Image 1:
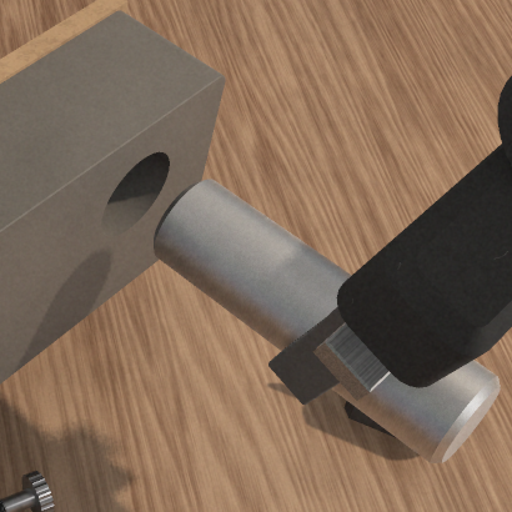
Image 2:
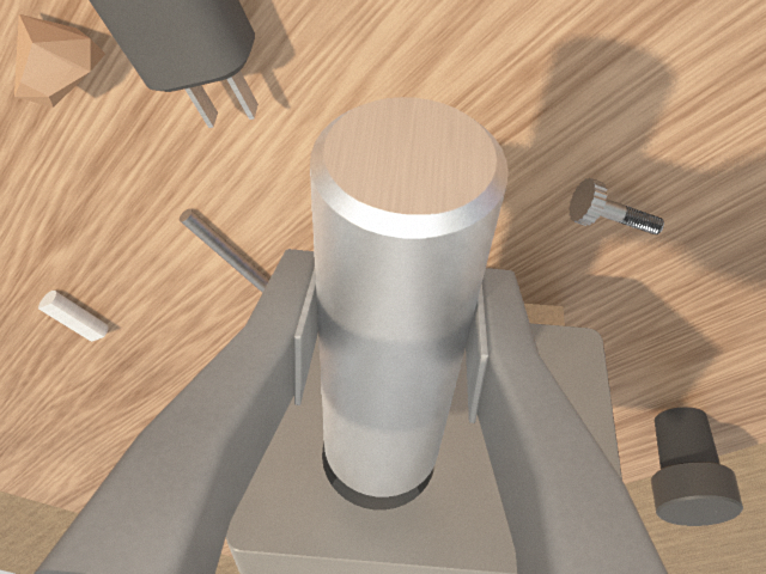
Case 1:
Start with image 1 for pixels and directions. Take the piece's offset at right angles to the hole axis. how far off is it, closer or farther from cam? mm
closer, 4.1 mm

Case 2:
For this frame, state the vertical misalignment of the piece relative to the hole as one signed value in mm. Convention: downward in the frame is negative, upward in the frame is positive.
+2.9 mm
